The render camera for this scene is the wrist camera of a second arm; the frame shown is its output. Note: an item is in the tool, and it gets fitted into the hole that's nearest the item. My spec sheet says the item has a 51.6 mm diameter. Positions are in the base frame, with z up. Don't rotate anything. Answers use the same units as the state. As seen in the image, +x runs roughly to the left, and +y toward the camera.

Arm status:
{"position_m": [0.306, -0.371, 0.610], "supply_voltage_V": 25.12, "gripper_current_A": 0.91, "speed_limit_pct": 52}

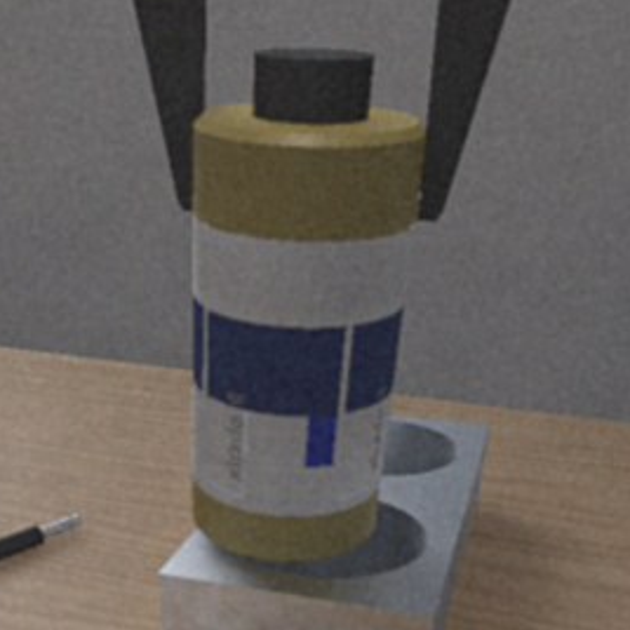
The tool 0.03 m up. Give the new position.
[0.306, -0.371, 0.640]
